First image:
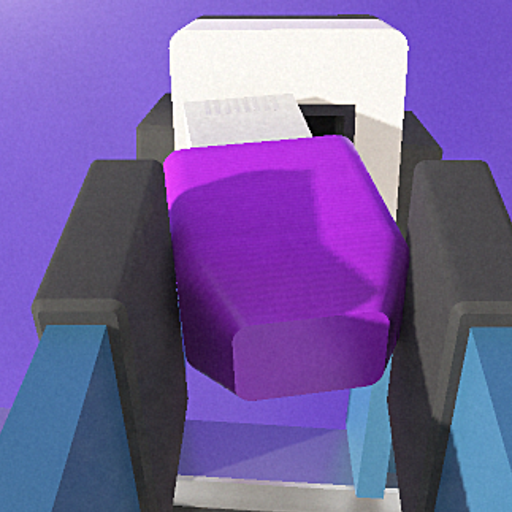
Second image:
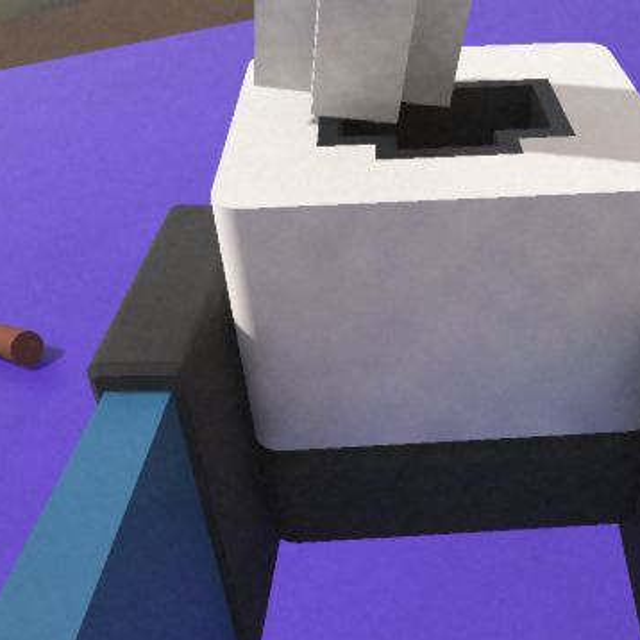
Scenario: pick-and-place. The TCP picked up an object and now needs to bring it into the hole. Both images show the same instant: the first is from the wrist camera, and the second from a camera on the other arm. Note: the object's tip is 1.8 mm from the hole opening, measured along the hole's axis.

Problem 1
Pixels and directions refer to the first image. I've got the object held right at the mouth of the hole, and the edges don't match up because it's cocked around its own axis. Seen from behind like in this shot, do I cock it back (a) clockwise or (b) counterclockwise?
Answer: a
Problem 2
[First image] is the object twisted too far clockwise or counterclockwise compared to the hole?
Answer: counterclockwise
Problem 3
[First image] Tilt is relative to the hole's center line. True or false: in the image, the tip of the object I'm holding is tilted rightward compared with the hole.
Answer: False
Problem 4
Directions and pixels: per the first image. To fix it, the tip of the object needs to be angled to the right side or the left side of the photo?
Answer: It needs to be angled to the right side.
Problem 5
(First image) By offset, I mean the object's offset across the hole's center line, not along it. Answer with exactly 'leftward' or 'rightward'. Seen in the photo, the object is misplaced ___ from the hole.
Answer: leftward
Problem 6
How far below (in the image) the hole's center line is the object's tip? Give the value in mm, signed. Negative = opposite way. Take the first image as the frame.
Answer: -2.8
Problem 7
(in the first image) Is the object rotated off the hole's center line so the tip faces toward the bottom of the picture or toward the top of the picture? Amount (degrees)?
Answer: 14° up
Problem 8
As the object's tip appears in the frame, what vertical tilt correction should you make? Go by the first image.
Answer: Tip tilted down
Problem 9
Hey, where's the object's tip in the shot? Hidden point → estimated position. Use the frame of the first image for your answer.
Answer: (239, 126)
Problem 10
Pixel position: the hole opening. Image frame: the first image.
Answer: (287, 149)
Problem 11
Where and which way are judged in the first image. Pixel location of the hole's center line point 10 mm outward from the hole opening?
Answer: (288, 170)
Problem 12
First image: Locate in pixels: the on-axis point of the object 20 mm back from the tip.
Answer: (269, 223)
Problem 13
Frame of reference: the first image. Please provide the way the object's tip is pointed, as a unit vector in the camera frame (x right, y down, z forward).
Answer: [-0.17, -0.66, 0.73]
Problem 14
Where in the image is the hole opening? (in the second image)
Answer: (440, 110)
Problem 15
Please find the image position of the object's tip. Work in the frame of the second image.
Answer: (351, 68)
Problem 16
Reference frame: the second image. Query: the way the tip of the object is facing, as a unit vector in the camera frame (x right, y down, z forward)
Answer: [-0.18, 0.59, 0.79]
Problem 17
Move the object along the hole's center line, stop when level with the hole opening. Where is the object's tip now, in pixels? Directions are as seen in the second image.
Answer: (354, 97)
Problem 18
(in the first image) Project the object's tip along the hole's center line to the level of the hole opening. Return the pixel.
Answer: (239, 123)
